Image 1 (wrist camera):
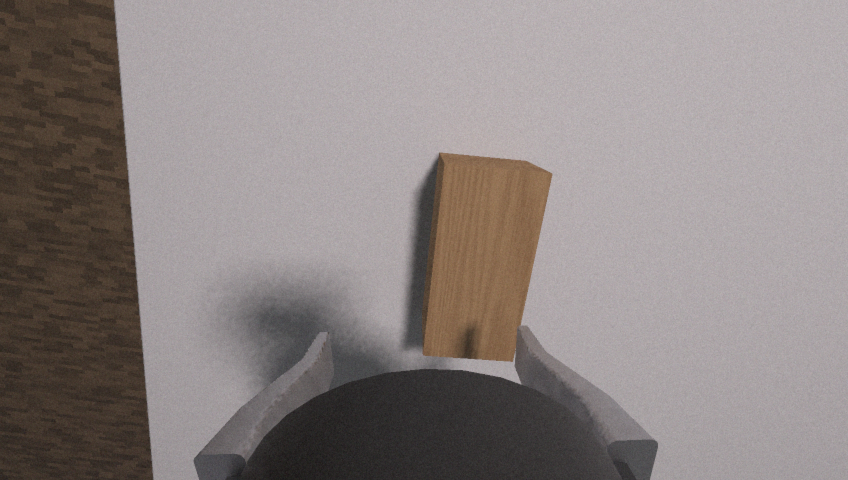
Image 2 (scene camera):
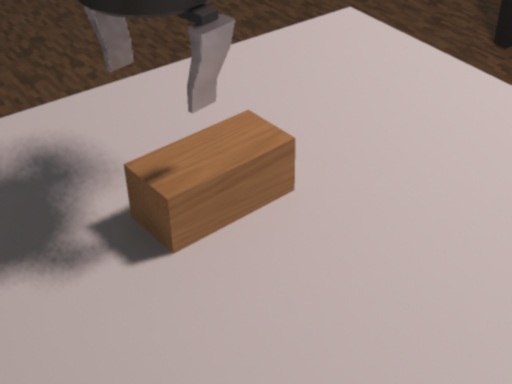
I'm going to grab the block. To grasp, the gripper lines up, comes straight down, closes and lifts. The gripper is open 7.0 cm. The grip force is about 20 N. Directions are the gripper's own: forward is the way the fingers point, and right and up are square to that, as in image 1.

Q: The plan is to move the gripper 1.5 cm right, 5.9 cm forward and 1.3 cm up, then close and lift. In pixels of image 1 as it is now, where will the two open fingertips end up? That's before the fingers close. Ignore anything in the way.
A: (383, 259) and (518, 255)

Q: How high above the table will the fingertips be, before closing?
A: 2.2 cm

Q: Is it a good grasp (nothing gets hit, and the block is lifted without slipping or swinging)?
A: No

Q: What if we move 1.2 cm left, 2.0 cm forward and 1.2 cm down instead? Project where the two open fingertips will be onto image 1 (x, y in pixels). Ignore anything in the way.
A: (316, 349) and (475, 343)

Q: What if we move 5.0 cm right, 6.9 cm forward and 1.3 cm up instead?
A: (448, 251) and (576, 247)
